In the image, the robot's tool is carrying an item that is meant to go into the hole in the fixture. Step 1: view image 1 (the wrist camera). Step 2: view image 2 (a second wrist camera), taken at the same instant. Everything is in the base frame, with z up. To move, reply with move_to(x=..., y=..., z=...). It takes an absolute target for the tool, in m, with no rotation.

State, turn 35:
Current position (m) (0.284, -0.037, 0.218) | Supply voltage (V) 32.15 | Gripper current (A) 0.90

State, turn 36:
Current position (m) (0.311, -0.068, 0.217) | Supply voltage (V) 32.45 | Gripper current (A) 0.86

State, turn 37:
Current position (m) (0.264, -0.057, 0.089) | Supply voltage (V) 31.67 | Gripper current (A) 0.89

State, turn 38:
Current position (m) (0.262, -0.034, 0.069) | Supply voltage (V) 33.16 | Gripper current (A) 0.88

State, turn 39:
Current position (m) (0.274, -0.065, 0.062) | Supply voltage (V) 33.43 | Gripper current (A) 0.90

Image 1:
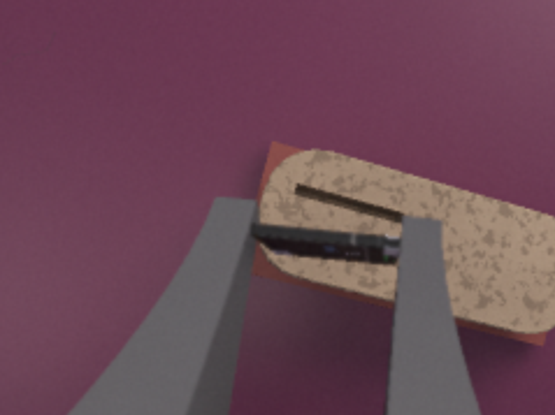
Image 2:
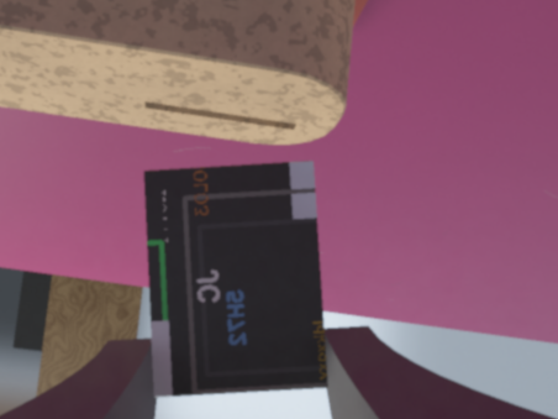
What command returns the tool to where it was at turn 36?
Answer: move_to(x=0.311, y=-0.068, z=0.217)
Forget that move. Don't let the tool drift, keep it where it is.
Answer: move_to(x=0.274, y=-0.065, z=0.062)
